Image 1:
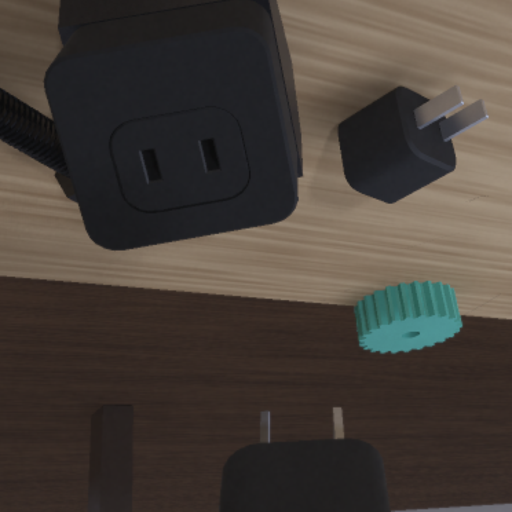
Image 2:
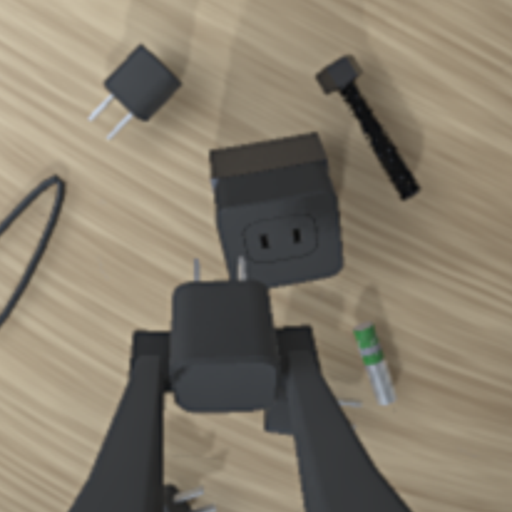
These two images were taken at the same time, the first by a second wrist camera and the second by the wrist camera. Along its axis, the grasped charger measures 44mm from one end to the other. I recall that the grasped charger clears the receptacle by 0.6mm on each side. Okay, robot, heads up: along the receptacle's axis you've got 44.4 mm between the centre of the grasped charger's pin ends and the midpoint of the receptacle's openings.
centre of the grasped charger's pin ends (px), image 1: (301, 422)
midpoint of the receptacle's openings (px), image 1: (180, 160)
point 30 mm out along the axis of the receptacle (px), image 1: (161, 239)
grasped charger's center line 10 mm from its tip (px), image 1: (302, 466)
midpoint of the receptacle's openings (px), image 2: (281, 239)
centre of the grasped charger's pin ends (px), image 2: (219, 264)
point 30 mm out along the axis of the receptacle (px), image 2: (291, 294)
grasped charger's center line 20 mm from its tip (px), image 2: (221, 316)
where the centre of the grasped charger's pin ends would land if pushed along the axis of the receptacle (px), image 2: (215, 180)
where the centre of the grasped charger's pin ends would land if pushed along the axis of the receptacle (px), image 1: (297, 273)
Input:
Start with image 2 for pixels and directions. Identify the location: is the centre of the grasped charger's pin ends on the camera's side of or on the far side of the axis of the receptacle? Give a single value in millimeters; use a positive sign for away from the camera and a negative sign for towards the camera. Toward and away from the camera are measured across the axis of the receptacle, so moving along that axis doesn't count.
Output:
-31.9
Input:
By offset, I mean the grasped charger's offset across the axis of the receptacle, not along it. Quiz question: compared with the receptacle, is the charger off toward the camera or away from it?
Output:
Toward it
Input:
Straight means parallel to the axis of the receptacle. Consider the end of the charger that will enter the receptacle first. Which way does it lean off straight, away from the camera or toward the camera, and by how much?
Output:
Toward the camera, 2°
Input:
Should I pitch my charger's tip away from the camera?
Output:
Yes.
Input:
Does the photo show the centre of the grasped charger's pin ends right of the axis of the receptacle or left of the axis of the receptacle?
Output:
left
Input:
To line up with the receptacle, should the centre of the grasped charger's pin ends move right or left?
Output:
right
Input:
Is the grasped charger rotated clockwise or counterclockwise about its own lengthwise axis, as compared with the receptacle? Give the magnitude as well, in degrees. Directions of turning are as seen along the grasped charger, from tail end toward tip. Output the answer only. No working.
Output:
10° clockwise
